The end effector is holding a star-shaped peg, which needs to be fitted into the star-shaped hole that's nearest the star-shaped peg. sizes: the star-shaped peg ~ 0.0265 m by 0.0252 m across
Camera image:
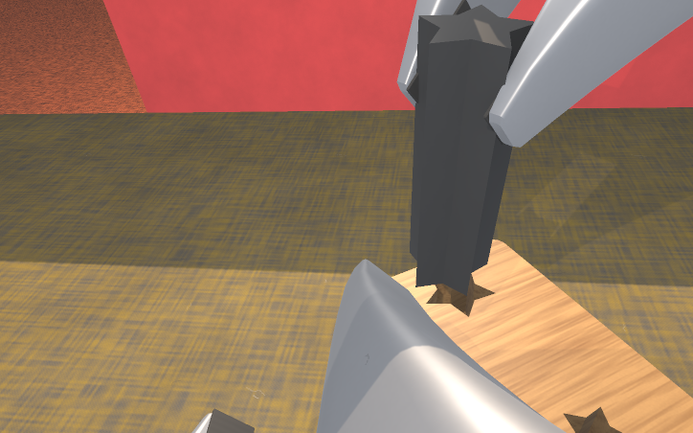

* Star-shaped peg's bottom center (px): (445, 266)
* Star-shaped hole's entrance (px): (457, 290)
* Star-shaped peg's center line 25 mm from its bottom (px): (453, 207)
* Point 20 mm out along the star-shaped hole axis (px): (460, 252)
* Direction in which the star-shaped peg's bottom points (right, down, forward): [0.03, 0.68, 0.74]

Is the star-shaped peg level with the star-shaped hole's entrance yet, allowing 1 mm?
No
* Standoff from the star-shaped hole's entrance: 32.0 mm
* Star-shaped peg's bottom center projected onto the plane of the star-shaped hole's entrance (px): (442, 330)

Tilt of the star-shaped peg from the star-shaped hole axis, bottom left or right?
Left

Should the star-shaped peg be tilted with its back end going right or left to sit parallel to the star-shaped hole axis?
Left

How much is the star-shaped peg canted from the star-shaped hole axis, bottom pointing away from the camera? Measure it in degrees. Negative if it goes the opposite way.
+5

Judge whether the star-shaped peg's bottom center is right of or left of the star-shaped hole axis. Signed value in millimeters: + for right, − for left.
-4.9

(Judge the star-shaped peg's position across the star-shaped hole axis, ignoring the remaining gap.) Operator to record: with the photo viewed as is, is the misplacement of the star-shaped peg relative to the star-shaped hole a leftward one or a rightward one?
Leftward

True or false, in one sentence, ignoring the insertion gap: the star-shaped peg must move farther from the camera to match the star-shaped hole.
True, it must move farther from the camera.

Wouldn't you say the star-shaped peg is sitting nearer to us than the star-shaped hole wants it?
Yes

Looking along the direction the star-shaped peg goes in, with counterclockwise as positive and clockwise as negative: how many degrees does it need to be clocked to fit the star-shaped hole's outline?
-13°
